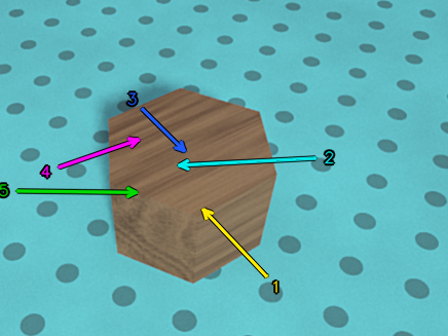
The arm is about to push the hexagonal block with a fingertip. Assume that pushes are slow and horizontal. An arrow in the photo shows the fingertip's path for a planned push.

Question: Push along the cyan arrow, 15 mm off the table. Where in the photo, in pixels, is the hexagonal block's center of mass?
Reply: [186, 184]

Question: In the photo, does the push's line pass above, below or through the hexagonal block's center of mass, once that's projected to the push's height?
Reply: Above it

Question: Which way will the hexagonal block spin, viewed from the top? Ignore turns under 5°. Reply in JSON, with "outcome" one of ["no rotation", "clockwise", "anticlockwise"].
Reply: {"outcome": "anticlockwise"}
